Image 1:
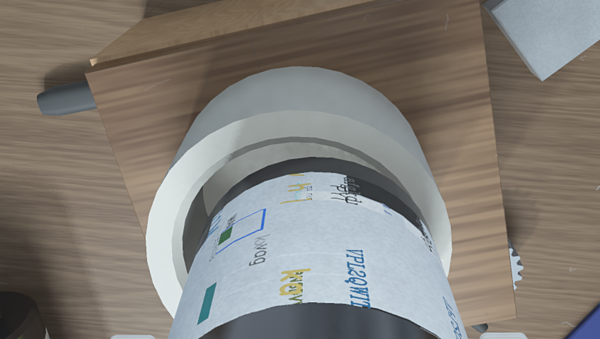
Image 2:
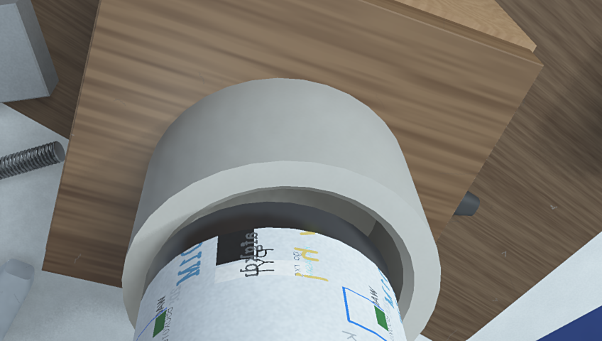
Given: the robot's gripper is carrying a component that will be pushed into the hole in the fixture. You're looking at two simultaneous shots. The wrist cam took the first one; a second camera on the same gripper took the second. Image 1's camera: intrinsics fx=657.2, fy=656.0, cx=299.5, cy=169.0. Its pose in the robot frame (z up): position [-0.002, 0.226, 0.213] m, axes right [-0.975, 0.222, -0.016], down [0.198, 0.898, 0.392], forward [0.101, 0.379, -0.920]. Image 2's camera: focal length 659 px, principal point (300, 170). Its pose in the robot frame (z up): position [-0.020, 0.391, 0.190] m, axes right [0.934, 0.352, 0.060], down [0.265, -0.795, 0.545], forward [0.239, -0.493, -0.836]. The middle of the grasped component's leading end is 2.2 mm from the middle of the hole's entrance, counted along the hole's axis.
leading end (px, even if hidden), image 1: (315, 261)
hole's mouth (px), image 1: (298, 255)
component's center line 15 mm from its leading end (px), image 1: (316, 300)
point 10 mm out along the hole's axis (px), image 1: (297, 280)
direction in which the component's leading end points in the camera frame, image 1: [0.02, -0.39, 0.92]
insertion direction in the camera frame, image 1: [0.02, -0.39, 0.92]
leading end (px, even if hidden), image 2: (268, 295)
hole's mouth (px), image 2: (283, 294)
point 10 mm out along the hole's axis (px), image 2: (285, 329)
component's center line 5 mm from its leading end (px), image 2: (269, 312)
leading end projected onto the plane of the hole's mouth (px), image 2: (268, 287)
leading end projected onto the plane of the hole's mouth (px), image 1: (315, 255)

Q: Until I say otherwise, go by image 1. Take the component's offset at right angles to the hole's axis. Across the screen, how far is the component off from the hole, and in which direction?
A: 3.9 mm to the right

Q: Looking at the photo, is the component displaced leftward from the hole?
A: No

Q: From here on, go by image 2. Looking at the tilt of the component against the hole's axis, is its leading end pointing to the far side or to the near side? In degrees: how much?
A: 0 degrees

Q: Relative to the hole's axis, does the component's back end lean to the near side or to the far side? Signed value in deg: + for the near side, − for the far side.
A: 0
